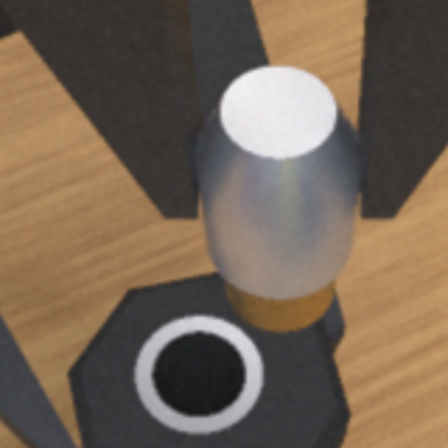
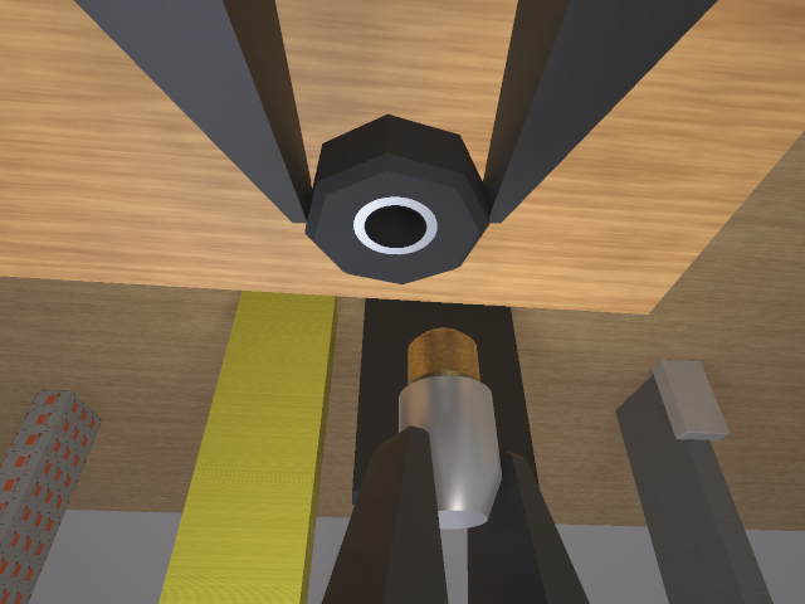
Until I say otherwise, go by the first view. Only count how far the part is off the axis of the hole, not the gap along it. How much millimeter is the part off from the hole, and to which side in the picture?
12 mm to the right
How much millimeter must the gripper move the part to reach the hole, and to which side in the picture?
12 mm to the left
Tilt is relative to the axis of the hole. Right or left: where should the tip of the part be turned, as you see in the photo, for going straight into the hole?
left
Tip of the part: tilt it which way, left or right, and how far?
2° to the left
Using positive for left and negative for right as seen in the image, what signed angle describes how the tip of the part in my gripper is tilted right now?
-2°
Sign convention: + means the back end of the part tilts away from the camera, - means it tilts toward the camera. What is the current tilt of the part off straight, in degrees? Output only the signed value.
+4
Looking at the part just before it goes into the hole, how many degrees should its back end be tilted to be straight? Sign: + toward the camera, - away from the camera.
+4°
